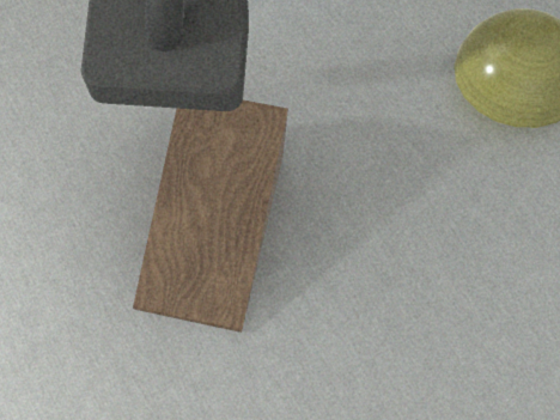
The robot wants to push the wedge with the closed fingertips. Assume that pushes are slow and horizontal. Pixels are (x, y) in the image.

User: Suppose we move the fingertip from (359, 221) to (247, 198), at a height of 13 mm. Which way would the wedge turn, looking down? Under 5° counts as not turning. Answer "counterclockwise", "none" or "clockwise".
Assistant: none
